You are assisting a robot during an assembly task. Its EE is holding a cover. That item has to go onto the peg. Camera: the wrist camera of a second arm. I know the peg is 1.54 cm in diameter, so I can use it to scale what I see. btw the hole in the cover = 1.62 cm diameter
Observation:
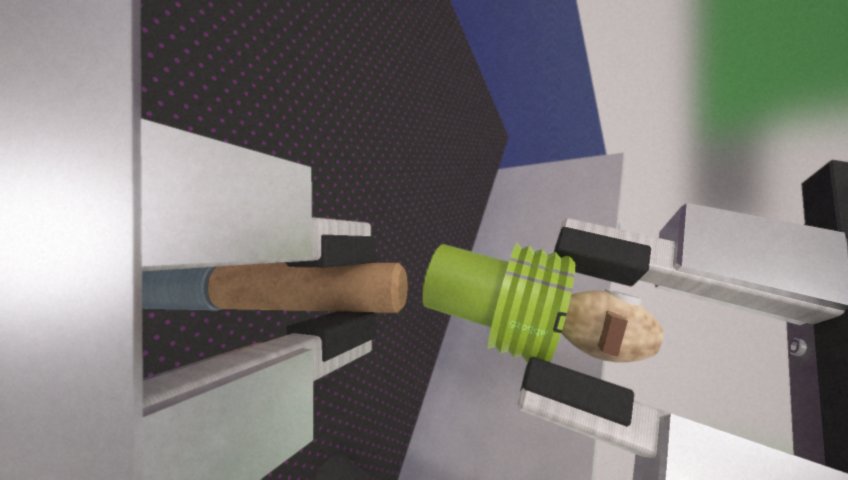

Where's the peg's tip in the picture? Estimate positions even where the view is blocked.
(403, 287)
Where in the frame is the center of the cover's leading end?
(434, 275)
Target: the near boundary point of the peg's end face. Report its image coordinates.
(398, 287)
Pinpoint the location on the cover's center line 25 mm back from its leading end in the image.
(512, 298)
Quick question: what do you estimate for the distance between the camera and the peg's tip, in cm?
11.1 cm
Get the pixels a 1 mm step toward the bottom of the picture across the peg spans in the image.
3.2
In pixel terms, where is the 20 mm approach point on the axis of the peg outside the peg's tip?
(467, 288)
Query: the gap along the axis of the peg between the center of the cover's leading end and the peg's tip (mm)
9.3
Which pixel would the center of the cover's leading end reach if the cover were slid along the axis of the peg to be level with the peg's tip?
(405, 275)
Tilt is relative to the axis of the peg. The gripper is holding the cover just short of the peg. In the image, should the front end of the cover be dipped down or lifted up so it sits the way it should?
down
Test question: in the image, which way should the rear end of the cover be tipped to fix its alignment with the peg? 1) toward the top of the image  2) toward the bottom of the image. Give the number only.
1
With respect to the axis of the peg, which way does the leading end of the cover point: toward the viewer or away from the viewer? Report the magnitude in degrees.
6 degrees away
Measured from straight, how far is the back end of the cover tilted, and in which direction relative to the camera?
6°, toward the camera
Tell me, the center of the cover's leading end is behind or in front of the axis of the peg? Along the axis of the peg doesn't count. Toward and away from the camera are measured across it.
behind
